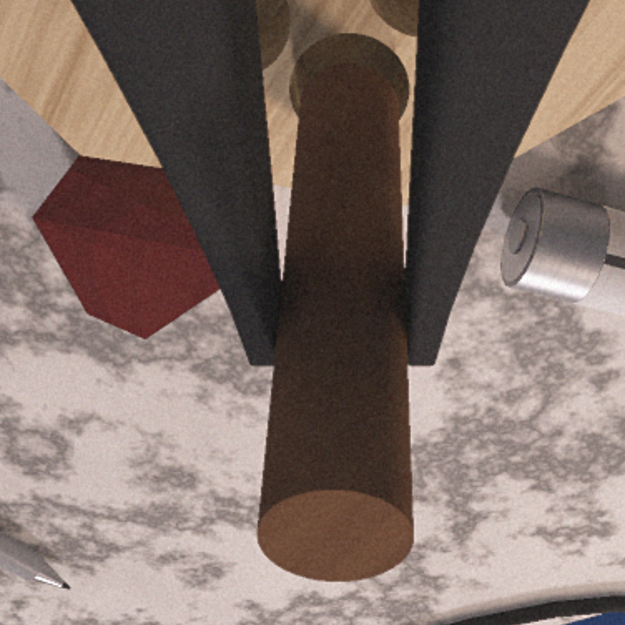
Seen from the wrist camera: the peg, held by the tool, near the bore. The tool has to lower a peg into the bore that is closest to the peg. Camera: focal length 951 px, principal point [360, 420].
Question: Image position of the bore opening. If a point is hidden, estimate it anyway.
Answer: [349, 91]

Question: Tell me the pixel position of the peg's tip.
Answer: [349, 109]

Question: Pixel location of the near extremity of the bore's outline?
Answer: [350, 33]

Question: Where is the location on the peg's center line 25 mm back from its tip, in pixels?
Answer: [346, 187]

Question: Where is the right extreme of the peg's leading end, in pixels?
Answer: [398, 111]

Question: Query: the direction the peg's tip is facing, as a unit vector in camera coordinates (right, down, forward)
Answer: [0.01, -0.74, 0.67]

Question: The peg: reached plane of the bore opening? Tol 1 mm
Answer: no

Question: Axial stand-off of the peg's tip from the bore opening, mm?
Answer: 4 mm

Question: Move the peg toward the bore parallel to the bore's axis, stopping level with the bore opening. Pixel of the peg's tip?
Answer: [349, 99]

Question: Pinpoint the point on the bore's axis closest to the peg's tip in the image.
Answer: [349, 102]

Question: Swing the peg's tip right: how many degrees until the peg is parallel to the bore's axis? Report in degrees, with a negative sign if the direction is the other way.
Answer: 0

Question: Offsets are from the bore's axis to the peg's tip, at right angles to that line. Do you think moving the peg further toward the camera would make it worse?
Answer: No

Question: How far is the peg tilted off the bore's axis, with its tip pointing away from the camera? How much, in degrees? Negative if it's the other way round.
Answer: 0
